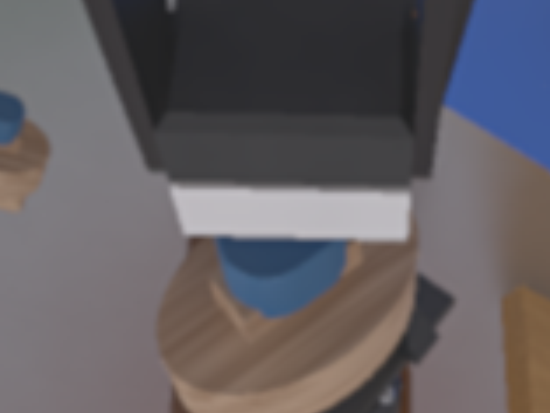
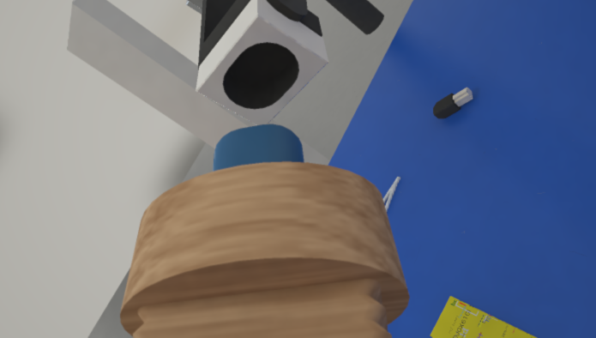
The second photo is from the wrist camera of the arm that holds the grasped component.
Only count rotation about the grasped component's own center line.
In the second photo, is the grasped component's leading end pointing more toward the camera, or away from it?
Away
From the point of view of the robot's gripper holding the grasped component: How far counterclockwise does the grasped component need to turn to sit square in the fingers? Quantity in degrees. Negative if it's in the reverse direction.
-13
